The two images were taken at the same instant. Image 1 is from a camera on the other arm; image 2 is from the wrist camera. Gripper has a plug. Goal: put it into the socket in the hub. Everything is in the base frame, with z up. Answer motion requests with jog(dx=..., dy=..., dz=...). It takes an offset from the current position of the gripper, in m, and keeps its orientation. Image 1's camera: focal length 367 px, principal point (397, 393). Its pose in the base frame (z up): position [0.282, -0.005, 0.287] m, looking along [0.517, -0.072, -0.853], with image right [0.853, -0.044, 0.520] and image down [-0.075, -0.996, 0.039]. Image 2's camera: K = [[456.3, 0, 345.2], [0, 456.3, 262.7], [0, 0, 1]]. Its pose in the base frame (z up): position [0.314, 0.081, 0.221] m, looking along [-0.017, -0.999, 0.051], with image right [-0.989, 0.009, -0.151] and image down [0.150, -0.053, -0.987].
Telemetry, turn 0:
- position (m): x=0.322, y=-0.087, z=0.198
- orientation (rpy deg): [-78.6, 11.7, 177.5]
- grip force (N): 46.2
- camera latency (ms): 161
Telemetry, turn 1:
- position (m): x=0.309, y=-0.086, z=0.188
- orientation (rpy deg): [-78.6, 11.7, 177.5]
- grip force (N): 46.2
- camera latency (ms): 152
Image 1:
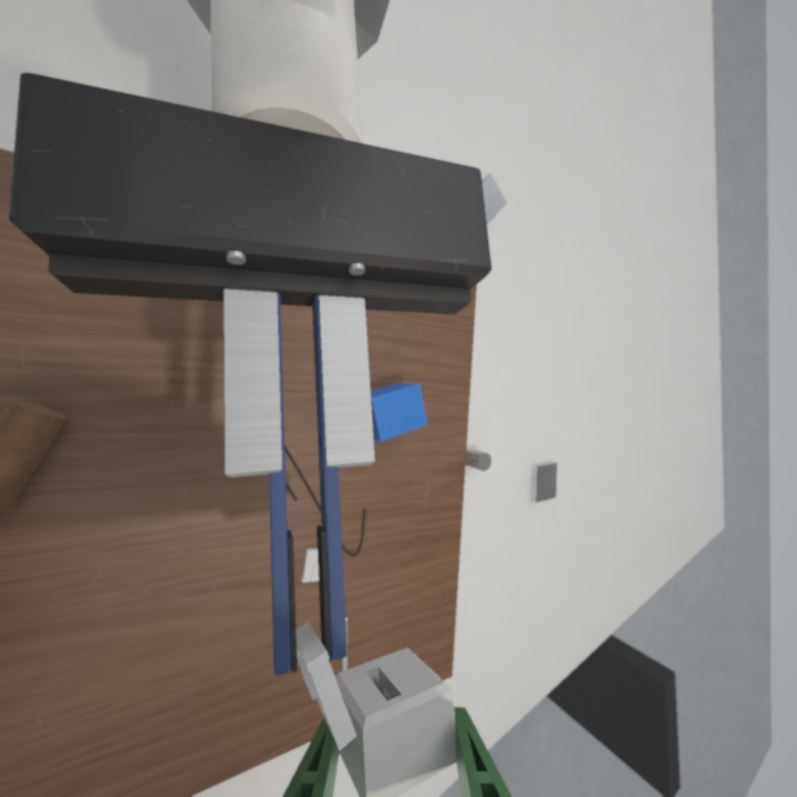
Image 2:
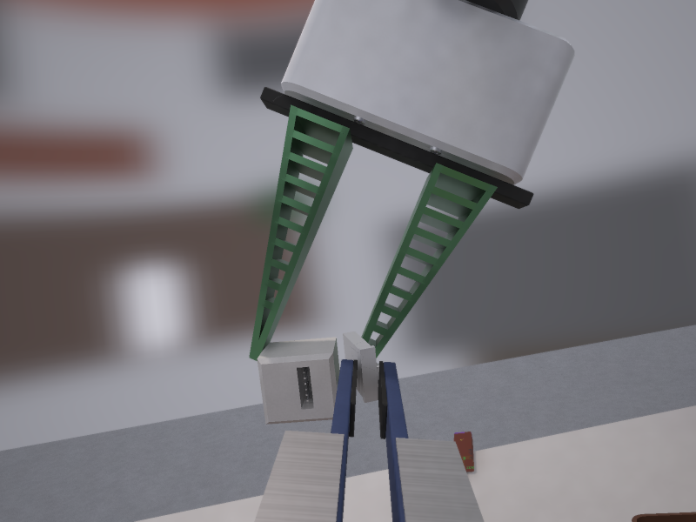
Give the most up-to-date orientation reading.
[-78.6, 11.7, 177.5]

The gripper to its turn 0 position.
jog(dx=0.013, dy=-0.001, dz=0.010)

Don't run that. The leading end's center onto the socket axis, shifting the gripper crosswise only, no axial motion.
jog(dx=0.021, dy=-0.004, dz=-0.013)
